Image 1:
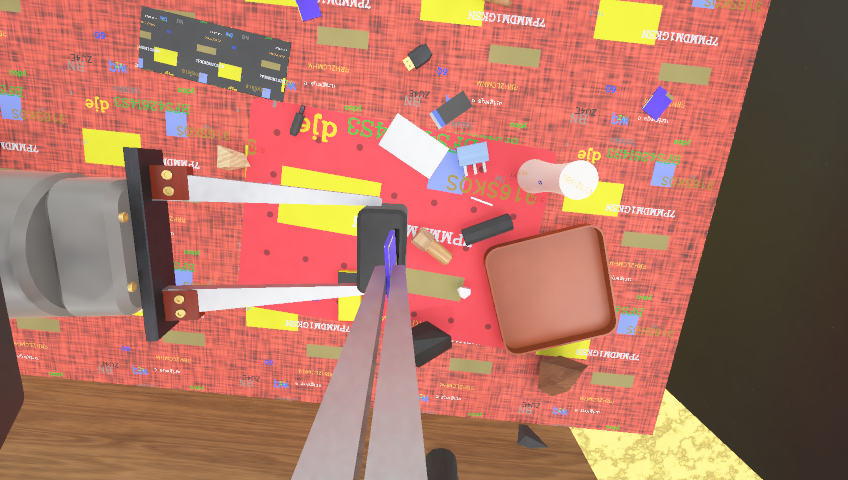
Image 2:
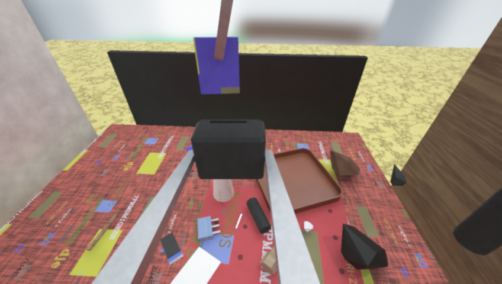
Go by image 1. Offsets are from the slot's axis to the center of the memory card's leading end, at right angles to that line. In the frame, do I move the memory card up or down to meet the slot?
down
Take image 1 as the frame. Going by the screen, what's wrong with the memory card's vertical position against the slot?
It's high
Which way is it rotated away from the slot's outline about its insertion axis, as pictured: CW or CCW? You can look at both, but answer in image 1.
CCW
